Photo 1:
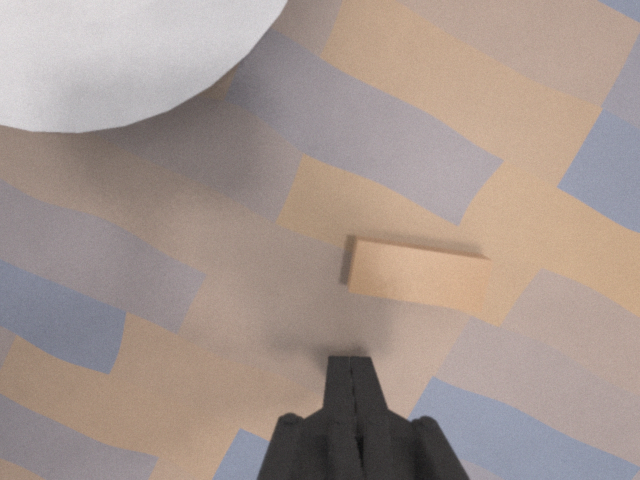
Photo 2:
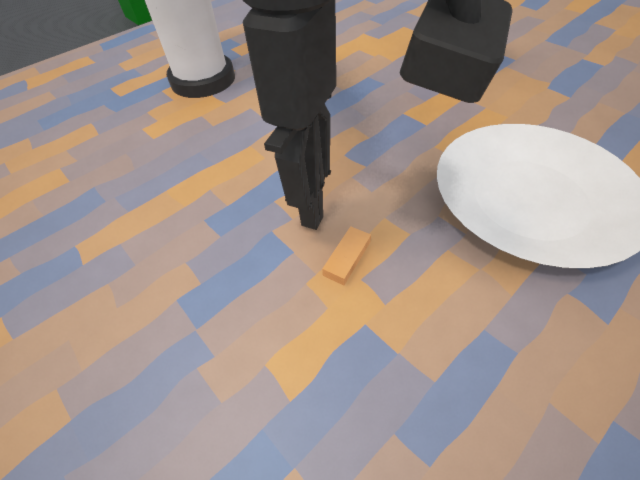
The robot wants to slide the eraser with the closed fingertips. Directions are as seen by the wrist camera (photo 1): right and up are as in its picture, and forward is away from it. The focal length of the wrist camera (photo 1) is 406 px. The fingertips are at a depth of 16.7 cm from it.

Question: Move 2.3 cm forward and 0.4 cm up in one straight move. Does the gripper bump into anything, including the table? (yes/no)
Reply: yes
